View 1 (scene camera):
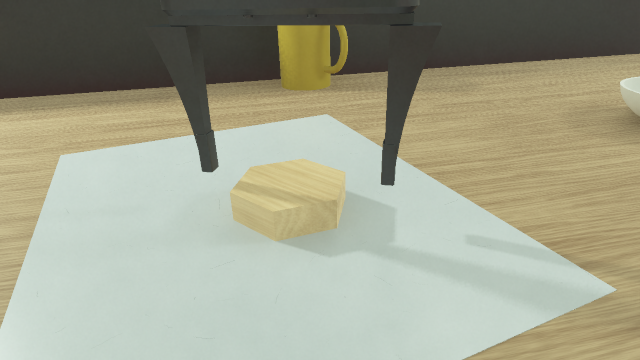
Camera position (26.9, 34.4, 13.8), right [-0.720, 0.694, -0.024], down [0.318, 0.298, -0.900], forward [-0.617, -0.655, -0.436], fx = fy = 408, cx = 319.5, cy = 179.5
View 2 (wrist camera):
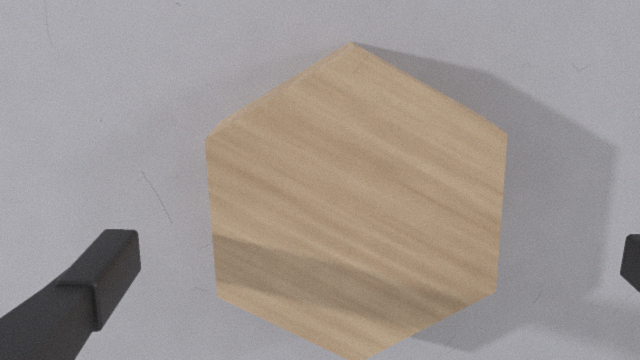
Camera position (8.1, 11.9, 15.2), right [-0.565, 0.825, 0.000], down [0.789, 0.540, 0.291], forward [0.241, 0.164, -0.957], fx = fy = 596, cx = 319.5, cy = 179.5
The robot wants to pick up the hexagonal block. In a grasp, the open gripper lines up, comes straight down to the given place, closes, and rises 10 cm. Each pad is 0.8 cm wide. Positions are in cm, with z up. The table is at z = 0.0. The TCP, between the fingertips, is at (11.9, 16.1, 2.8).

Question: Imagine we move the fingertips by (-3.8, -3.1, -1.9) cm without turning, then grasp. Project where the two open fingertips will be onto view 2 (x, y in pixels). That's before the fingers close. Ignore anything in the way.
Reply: (126, 23) and (592, 28)

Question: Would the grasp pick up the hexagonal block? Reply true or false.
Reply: false

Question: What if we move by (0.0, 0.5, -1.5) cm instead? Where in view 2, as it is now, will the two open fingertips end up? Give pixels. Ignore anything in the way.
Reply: (174, 235) and (605, 239)
